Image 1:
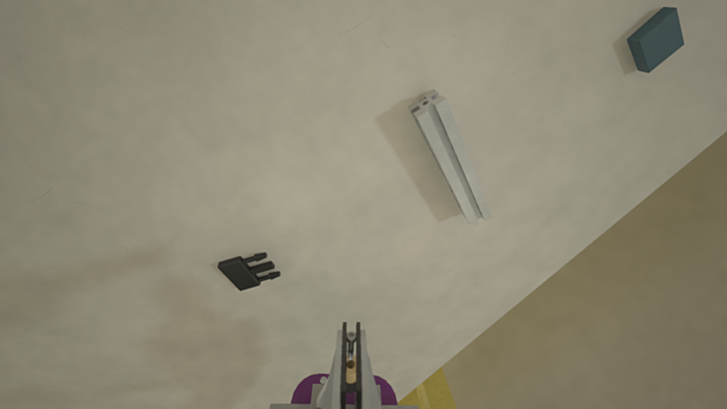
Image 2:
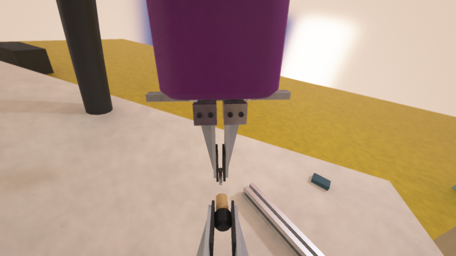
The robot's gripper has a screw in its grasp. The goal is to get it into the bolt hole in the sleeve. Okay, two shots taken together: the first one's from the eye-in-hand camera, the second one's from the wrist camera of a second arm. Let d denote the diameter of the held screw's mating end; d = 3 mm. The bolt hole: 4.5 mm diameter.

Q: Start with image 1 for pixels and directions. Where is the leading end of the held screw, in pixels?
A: [350, 357]
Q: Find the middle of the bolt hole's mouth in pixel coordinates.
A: [350, 364]
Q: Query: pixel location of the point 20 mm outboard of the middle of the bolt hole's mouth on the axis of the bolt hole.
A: [350, 346]
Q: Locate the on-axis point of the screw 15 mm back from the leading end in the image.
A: [351, 340]
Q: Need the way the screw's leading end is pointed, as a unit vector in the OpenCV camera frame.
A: [-0.03, 0.84, 0.55]
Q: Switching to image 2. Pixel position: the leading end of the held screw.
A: [220, 184]
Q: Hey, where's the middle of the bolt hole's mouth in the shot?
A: [221, 197]
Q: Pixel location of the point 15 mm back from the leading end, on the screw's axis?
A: [220, 172]
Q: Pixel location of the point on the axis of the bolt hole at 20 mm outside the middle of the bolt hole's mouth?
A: [220, 177]
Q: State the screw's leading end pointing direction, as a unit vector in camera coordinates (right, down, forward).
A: [0.04, 0.45, -0.89]
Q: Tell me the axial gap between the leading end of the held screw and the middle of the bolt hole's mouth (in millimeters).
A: 11.7 mm
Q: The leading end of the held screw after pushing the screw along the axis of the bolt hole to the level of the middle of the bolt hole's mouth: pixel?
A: [221, 196]
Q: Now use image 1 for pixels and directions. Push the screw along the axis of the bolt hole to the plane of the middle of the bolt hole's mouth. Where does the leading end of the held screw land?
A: [350, 366]
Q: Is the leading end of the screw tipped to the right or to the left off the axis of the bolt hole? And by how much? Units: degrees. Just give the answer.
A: Left, 1°
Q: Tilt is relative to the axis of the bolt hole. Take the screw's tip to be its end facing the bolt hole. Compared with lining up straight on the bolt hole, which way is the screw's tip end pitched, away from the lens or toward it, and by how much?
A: Toward the lens, 4°
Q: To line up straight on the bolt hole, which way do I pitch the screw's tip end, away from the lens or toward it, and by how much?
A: Away from the lens, 4°
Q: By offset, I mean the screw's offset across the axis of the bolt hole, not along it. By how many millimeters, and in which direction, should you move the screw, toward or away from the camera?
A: 1.3 mm away from the camera
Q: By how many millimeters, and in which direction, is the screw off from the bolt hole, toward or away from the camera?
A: 1.3 mm toward the camera
